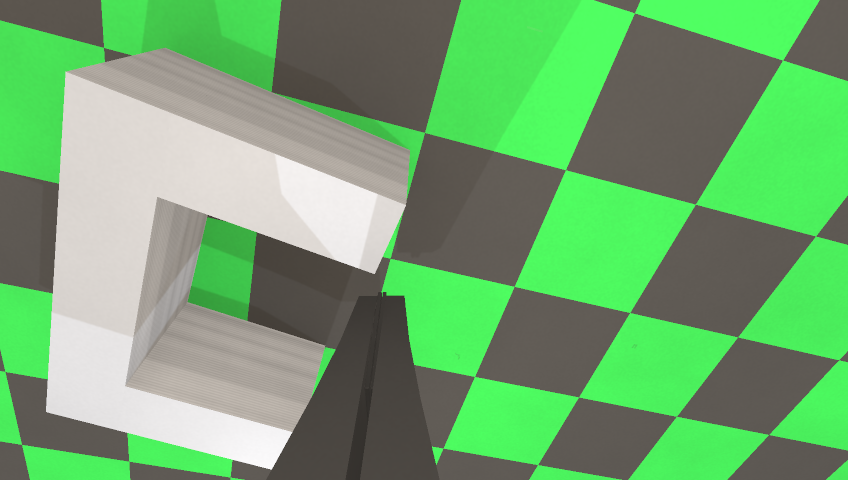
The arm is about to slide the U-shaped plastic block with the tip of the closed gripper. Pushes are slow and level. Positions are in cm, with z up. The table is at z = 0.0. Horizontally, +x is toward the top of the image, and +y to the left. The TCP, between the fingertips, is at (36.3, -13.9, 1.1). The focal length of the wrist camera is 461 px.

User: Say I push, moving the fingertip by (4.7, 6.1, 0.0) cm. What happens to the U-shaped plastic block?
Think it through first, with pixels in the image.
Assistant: The push goes from (384, 319) to (67, 134).
In the image, it goes mostly left.
The center of mass is at (203, 270). Projected to the push's height, it's at (210, 261).
The push's line passes above the center of mass.
Pushing left, above the center of mass, turns it counterclockwise.
Answer: It slides, and turns counterclockwise by about 25° (seen from above).

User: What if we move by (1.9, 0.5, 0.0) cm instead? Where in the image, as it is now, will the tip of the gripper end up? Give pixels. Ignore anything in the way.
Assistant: (356, 254)

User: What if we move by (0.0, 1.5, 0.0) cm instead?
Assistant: (325, 319)
